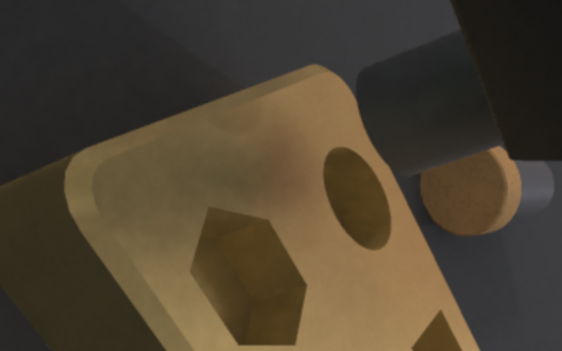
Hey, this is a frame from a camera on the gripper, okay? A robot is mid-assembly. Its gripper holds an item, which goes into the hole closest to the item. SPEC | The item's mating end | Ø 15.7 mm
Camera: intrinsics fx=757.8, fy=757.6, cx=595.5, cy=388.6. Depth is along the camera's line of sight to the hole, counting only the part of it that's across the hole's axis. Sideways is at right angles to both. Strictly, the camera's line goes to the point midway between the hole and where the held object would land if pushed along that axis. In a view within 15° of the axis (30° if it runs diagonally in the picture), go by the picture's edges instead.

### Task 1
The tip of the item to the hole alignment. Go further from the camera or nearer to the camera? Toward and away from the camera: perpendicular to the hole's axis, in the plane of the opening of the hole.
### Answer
Further
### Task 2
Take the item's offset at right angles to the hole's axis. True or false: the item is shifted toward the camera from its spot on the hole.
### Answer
True
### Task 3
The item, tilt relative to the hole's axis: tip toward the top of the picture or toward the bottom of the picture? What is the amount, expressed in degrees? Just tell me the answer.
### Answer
Up, 1 degree
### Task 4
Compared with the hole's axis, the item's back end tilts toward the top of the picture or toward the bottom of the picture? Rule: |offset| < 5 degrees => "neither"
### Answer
neither
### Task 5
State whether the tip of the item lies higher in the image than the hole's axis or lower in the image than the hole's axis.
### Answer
Higher
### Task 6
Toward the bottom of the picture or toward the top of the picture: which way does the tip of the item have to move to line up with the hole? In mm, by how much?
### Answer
Down, 8.6 mm
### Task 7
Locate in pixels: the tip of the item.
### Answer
[390, 122]
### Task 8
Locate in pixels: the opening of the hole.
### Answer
[359, 199]
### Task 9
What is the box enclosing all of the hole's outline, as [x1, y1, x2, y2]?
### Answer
[323, 146, 391, 250]
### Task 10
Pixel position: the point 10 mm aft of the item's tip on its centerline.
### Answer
[450, 100]
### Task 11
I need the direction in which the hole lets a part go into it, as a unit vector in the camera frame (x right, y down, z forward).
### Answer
[-0.92, 0.21, 0.32]
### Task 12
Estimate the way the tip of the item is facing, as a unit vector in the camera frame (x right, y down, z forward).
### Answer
[-0.93, 0.20, 0.32]
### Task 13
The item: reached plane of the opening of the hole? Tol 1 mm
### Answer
No
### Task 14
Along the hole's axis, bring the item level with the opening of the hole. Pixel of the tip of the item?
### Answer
[328, 146]
